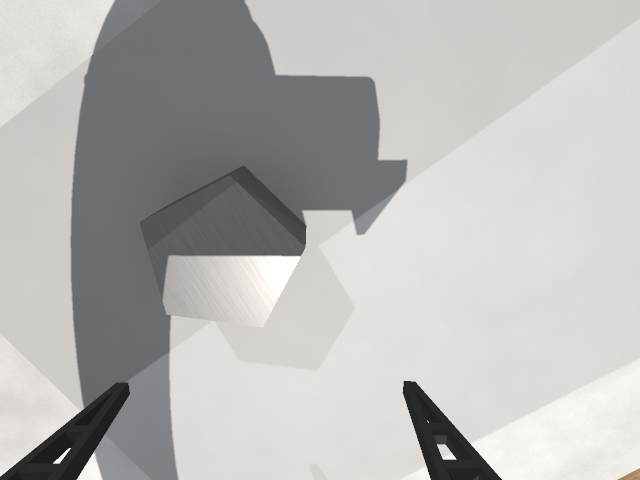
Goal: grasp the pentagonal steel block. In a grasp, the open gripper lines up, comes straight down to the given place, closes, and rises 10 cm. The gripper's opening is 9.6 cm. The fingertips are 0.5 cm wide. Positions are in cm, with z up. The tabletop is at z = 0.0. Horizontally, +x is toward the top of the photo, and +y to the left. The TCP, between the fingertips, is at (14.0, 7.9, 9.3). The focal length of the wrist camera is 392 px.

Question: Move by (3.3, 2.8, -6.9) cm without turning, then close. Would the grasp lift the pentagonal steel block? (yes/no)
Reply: yes

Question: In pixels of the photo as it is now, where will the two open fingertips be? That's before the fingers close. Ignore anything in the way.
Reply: (123, 238) and (319, 240)
